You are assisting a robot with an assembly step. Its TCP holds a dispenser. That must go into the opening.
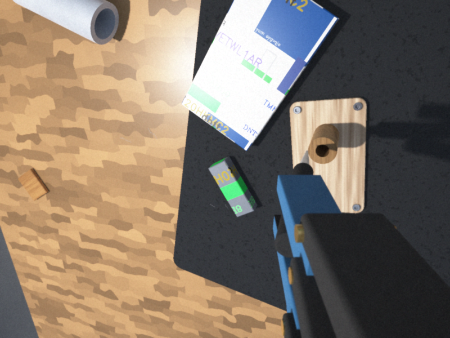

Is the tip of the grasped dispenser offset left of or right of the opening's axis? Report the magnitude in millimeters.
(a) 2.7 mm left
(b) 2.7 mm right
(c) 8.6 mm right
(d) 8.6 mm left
d

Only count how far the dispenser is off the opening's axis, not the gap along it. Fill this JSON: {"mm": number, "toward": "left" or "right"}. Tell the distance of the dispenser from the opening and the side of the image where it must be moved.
{"mm": 8.6, "toward": "right"}

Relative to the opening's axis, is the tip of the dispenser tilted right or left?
left

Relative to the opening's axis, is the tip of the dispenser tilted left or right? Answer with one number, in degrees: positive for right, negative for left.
-3.5

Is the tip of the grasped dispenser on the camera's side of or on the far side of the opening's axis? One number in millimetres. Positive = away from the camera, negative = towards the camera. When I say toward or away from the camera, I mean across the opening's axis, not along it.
-0.5

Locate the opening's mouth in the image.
[322, 150]

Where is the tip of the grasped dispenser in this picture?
[306, 151]

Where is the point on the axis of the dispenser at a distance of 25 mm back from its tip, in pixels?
[303, 167]

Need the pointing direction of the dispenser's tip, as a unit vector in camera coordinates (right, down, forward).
[0.29, -0.40, 0.87]

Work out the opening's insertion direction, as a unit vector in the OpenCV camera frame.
[0.34, -0.37, 0.86]

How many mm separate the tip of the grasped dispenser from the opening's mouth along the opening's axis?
10.0 mm

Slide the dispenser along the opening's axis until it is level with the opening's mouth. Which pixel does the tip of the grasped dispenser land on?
[308, 146]

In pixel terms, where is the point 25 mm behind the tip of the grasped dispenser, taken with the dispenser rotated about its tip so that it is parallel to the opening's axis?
[301, 166]

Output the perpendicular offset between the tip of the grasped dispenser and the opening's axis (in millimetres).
8.7
